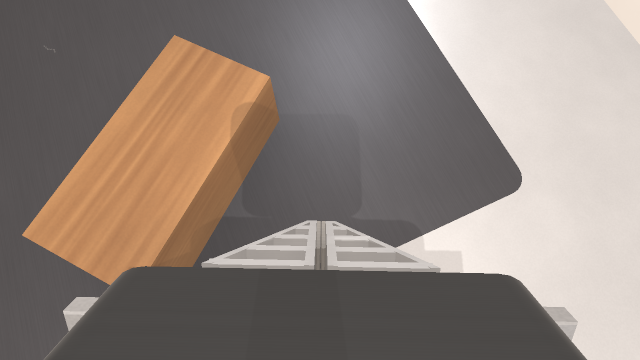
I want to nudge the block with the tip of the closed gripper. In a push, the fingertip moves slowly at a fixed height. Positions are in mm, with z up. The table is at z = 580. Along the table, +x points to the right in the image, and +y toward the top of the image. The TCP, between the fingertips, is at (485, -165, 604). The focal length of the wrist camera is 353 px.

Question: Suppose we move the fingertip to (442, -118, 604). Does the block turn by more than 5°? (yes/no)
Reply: yes

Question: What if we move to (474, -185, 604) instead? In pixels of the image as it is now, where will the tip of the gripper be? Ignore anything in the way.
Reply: (290, 292)

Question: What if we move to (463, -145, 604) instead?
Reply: (262, 186)

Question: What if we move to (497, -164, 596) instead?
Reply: (350, 238)
